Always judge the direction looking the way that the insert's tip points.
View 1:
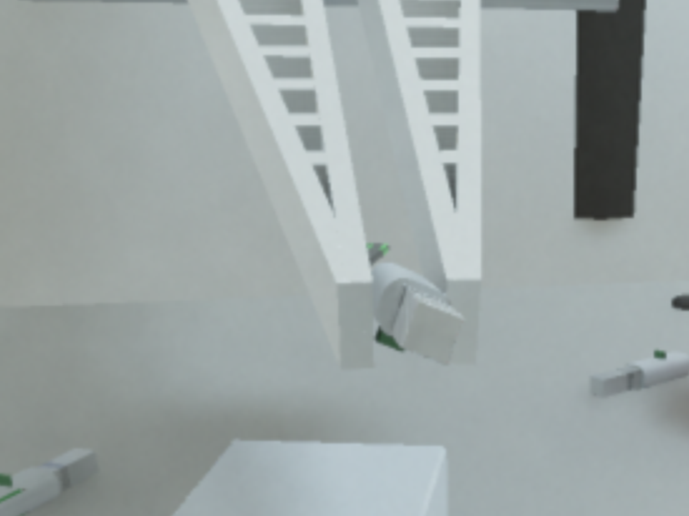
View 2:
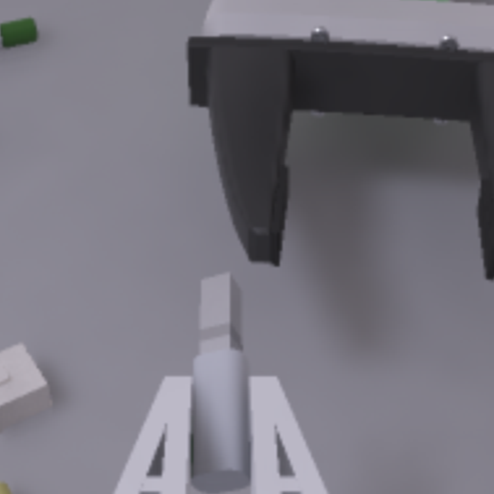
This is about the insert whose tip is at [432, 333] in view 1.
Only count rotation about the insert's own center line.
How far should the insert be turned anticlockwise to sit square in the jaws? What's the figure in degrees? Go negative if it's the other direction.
-23
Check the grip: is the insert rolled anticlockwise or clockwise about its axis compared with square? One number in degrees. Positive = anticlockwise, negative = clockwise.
23
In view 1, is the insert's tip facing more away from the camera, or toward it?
toward
